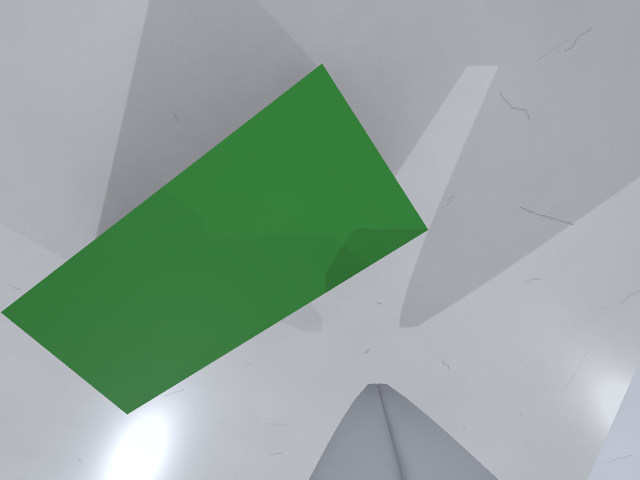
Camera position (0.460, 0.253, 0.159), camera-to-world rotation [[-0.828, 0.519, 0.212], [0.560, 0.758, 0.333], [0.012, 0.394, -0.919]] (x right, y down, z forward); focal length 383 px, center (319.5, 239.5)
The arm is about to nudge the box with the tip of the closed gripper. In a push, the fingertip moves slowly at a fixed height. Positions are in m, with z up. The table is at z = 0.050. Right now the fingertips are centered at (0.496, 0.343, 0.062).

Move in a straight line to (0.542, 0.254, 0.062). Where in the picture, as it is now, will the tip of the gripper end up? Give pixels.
(71, 257)

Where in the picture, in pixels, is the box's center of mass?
(225, 236)

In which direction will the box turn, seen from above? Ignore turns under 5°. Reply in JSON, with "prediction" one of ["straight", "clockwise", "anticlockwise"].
{"prediction": "clockwise"}

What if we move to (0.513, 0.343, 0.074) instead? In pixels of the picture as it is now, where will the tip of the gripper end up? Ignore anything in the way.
(336, 440)

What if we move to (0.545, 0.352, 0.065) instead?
(274, 470)

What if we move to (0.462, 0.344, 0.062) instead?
(473, 344)

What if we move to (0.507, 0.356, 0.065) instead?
(370, 434)

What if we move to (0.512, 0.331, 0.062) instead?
(318, 387)

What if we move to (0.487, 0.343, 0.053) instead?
(395, 357)
